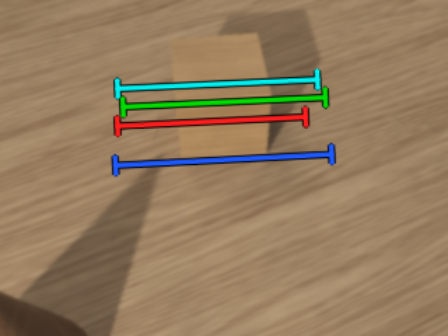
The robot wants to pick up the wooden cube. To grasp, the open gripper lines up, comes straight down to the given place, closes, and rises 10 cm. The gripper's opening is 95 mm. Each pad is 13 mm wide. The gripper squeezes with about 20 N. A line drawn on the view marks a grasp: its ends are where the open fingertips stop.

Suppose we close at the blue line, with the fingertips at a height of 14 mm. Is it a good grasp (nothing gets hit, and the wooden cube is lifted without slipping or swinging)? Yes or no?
No
